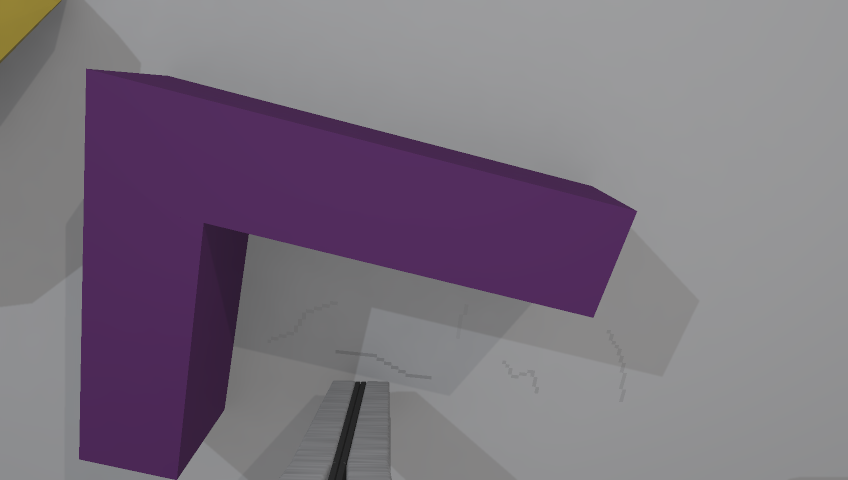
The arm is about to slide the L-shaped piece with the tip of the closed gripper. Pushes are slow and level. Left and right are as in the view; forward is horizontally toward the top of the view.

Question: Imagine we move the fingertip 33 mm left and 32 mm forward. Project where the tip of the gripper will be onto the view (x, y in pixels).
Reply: [175, 257]

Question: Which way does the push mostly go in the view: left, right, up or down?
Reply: left

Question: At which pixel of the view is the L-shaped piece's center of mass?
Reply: [284, 245]

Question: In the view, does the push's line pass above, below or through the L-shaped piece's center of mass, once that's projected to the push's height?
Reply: Below it

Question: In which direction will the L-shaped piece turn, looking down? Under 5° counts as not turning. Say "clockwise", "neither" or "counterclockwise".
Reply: clockwise

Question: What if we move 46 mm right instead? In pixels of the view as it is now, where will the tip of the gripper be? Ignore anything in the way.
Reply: [589, 412]
